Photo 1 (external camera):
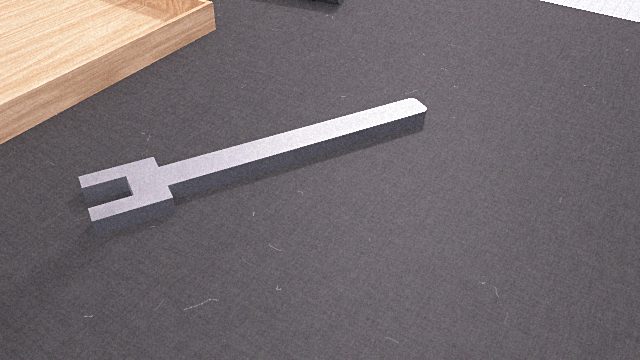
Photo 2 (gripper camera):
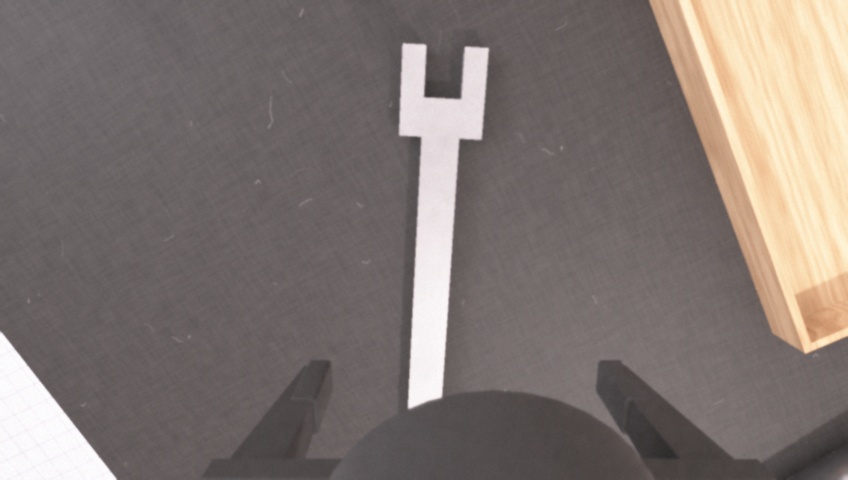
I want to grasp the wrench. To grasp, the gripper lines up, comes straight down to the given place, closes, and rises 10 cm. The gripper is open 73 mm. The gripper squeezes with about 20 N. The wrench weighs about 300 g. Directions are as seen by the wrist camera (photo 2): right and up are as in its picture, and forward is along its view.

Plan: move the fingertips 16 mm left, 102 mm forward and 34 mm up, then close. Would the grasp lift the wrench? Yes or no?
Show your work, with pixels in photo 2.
Open fingertips: [339, 247] and [488, 247]
Their height above the table: 6 mm
Way in: clear.
The fingers overlap it by 4 mm from their tips.
Width at the pads: 16 mm
Once gripped, the pads press on it head-on.
Weight: about 300 g
Center of mass: [433, 247], 0 mm horizontally from the middle of where it's gripped
The pads can hold that.
Answer: Yes

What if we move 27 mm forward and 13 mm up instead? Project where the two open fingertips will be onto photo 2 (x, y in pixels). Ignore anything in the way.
[347, 313] and [567, 313]

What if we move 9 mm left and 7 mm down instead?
[299, 400] and [562, 400]

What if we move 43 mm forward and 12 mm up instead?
[355, 310] and [555, 310]

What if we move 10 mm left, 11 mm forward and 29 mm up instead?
[305, 269] and [549, 269]

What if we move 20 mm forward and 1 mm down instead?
[344, 361] and [574, 361]

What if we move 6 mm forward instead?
[336, 370] and [589, 370]

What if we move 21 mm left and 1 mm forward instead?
[257, 374] and [518, 374]

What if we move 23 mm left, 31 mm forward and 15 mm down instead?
[281, 394] and [494, 394]
